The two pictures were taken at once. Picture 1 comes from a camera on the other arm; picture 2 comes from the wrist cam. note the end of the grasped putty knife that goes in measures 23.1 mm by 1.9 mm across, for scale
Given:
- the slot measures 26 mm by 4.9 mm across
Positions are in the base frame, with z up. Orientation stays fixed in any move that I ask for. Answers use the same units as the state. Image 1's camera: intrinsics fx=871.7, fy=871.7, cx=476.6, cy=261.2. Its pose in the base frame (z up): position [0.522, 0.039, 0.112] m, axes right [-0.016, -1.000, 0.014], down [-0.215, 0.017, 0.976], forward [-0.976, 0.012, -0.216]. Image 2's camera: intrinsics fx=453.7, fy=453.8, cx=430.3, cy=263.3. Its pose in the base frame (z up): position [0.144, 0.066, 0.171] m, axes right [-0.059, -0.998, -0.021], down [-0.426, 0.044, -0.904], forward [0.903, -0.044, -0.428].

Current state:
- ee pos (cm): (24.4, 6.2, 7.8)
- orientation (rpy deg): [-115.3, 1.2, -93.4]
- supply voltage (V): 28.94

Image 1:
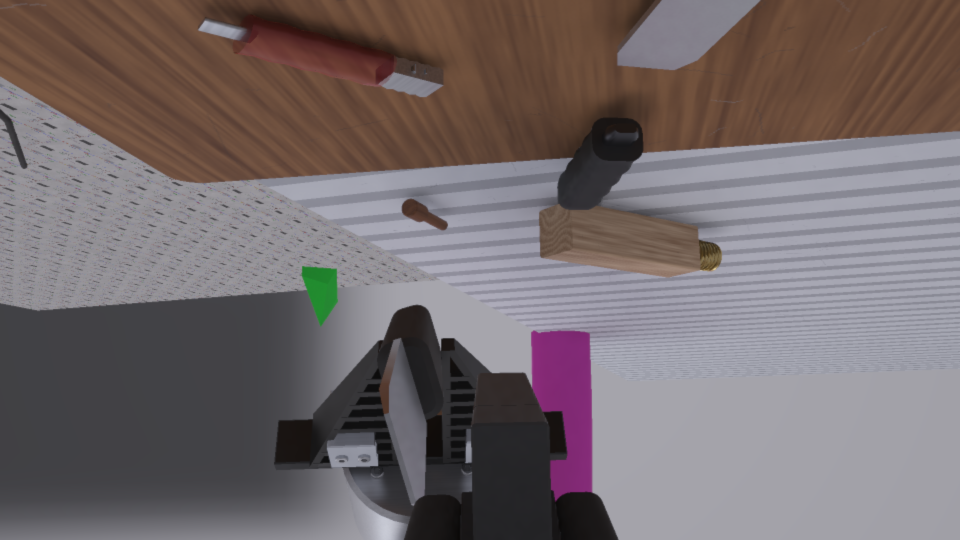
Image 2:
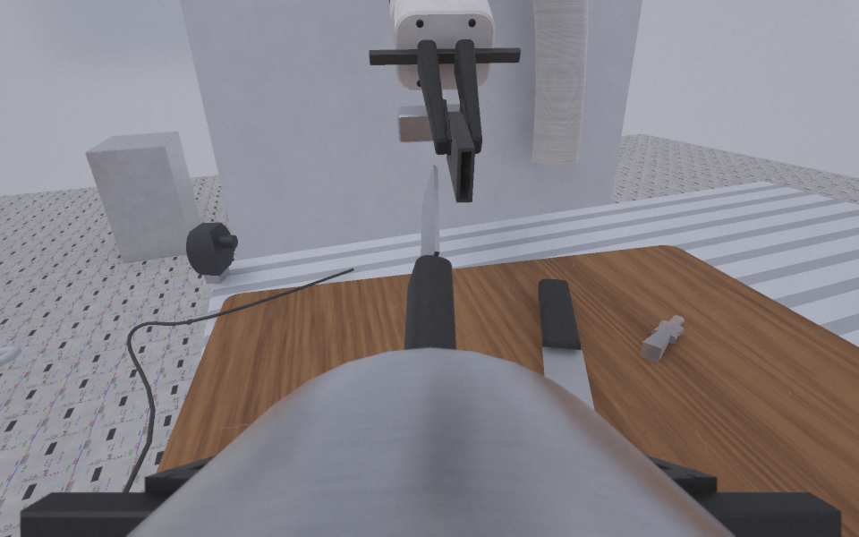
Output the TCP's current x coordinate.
24.4 cm
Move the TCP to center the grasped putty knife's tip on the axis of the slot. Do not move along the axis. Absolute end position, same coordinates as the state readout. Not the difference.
(24.4, 4.4, 7.8)
